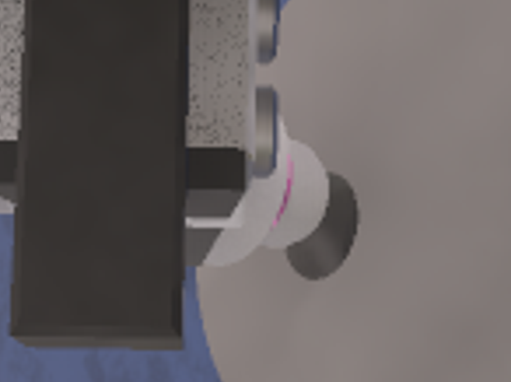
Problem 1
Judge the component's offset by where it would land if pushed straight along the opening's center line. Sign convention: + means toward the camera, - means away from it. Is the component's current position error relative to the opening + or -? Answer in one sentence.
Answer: The error is +.

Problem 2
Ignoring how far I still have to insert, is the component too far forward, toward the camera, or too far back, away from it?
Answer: It's too far forward.

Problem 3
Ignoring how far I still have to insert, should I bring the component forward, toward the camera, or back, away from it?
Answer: I should bring it back.

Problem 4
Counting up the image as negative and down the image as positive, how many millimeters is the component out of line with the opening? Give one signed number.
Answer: -4.3 mm
